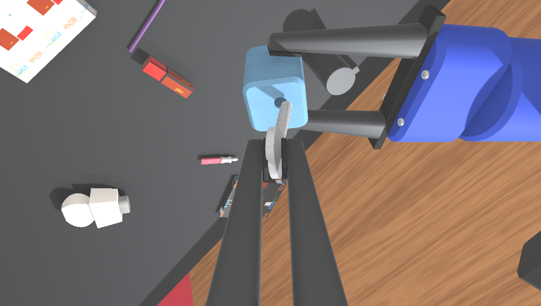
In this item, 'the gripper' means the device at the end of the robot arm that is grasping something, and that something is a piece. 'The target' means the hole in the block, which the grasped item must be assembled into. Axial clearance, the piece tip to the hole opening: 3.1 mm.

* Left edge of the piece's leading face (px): [281, 105]

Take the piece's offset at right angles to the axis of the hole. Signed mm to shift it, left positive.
3.2 mm

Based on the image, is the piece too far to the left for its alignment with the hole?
No
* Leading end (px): [286, 105]
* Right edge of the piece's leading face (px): [292, 105]

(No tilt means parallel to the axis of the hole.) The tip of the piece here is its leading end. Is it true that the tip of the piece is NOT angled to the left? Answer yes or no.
yes

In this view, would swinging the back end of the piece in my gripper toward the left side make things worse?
Yes
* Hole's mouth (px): [280, 103]
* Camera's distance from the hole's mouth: 17.3 cm
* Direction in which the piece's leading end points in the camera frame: [0.17, -0.68, 0.71]
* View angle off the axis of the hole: 38 degrees
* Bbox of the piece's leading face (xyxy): [281, 100, 292, 110]

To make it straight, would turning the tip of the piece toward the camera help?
Yes

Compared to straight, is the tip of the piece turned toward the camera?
No
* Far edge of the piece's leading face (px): [286, 110]
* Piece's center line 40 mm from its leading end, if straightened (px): [289, 163]
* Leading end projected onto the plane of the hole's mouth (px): [286, 101]

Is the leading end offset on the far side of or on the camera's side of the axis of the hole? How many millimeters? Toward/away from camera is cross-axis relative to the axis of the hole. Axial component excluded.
Camera's side, 0.7 mm
